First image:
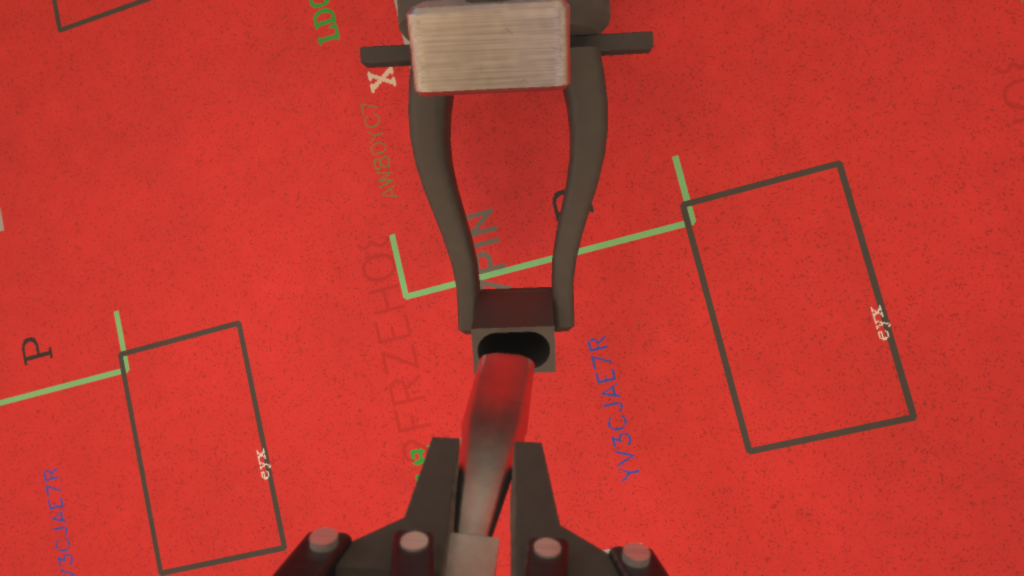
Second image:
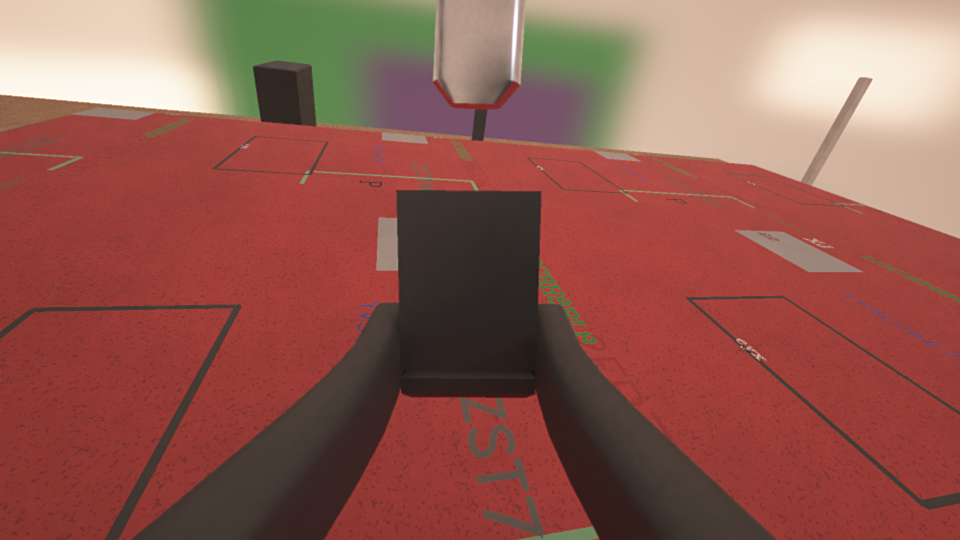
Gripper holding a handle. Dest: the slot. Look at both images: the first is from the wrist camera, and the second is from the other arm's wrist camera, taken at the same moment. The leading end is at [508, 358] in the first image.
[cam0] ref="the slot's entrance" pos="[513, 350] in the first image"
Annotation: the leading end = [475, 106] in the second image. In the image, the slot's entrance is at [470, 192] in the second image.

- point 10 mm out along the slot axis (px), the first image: [512, 363]
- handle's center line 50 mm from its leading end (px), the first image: [489, 452]
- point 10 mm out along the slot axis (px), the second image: [470, 143]
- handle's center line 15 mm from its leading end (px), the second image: [479, 23]
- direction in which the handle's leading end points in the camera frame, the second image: [-0.06, 0.99, 0.12]
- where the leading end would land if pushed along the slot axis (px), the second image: [474, 191]
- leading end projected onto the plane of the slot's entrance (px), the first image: [510, 338]
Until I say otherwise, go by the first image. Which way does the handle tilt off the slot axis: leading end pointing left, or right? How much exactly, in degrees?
right, 2.7 degrees
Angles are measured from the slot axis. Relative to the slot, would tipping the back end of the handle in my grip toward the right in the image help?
Yes
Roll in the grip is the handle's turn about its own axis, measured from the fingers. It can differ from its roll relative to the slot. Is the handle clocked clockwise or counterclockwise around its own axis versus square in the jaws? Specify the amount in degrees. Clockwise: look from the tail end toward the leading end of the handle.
counterclockwise, 0.2 degrees
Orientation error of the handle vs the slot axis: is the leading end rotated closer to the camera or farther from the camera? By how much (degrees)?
closer, 2.0 degrees
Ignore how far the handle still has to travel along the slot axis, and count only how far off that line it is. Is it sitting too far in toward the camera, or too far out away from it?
Too far in toward the camera
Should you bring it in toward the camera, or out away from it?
Out away from it
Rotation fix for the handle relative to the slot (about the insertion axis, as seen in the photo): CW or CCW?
CCW
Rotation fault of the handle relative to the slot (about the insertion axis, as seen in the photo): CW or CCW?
CW
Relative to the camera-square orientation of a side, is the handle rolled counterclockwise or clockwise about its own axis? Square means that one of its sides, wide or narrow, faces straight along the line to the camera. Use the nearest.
counterclockwise
